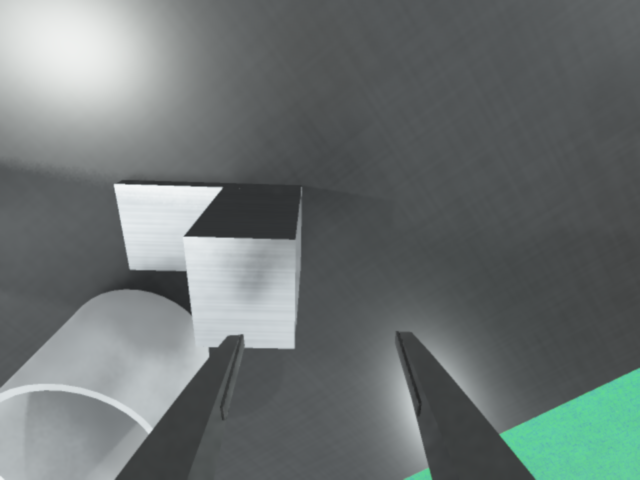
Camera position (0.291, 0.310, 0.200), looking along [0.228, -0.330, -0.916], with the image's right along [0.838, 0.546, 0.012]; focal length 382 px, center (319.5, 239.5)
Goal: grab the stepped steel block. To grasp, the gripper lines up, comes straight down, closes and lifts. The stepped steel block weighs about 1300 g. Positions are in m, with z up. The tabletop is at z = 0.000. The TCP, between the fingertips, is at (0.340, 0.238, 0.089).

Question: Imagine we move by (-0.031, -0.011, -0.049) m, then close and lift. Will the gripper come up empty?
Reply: No.

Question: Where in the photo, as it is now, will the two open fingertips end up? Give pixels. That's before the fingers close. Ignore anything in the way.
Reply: (191, 259) and (307, 257)

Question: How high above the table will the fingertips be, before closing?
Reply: 0.040 m

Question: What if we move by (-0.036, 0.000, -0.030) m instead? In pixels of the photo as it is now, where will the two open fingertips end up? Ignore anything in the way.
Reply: (178, 254) and (311, 251)

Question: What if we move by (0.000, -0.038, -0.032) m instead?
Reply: (216, 352) and (332, 349)

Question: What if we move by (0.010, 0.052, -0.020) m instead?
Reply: (345, 220) and (492, 218)

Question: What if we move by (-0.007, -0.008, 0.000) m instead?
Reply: (215, 346) and (365, 343)

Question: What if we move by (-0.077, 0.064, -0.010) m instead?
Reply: (116, 40) and (308, 37)

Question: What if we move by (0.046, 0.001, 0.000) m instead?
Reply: (349, 390) and (489, 387)

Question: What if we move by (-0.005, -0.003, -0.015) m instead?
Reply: (235, 314) and (372, 311)

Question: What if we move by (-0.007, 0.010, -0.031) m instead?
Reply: (254, 267) and (383, 265)
